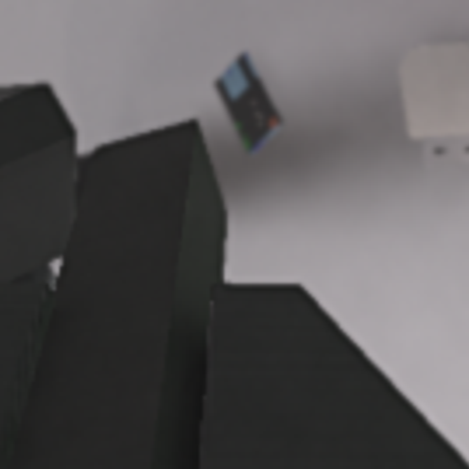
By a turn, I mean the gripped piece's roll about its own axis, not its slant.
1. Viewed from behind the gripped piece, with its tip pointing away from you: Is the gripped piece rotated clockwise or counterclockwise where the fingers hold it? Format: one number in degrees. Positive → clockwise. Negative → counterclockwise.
-16
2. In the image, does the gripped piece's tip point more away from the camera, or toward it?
away
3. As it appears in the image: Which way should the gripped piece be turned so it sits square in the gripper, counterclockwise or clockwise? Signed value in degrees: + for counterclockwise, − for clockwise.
-16
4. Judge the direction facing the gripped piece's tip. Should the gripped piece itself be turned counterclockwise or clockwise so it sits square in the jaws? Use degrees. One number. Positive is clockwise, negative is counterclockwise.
-16
